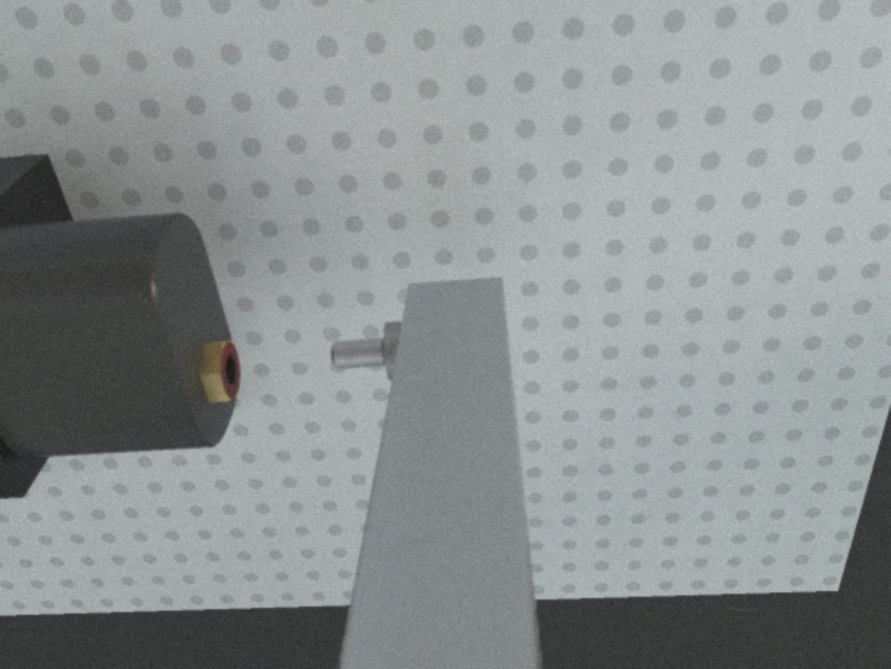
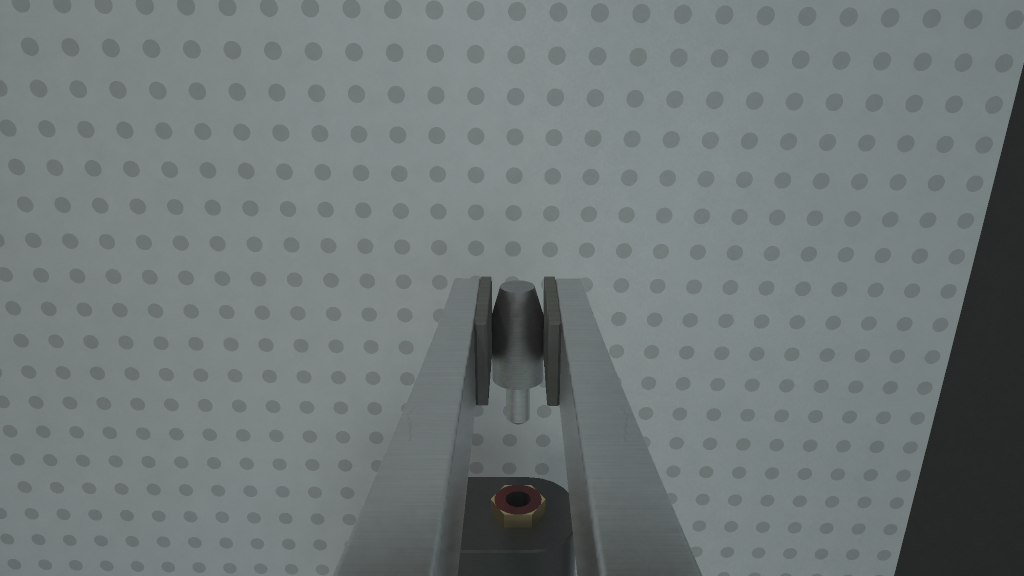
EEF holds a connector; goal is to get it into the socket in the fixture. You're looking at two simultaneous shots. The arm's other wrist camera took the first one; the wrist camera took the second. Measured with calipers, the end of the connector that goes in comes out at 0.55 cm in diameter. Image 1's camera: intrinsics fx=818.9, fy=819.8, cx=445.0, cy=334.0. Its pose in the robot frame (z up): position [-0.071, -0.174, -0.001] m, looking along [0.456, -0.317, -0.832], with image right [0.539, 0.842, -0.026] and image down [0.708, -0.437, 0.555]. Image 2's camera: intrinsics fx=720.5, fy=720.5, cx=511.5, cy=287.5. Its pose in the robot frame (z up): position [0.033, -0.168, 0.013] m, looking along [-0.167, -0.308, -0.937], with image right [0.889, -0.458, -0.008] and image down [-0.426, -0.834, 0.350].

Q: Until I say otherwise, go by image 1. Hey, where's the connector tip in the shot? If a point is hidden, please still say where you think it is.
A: (332, 355)
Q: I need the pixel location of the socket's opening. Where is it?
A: (230, 370)
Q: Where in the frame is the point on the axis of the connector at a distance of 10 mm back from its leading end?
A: (383, 351)
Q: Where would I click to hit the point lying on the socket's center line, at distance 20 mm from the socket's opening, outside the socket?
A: (331, 363)
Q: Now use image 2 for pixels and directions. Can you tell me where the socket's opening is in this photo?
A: (518, 499)
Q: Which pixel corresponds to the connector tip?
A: (518, 420)
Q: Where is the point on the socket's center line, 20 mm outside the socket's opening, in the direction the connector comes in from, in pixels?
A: (518, 426)
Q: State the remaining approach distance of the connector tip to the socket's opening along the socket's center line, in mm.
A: 19.9 mm
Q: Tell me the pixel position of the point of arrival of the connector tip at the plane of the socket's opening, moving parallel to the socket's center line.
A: (518, 491)
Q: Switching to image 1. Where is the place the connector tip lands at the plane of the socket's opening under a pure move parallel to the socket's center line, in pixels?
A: (234, 361)
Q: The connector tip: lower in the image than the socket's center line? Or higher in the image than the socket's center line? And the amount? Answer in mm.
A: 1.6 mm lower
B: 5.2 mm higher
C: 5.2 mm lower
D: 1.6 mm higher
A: D
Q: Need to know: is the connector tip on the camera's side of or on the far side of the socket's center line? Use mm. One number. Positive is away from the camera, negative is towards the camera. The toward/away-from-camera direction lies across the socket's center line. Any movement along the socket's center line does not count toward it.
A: 2.3
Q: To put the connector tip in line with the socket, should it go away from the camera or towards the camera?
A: Towards
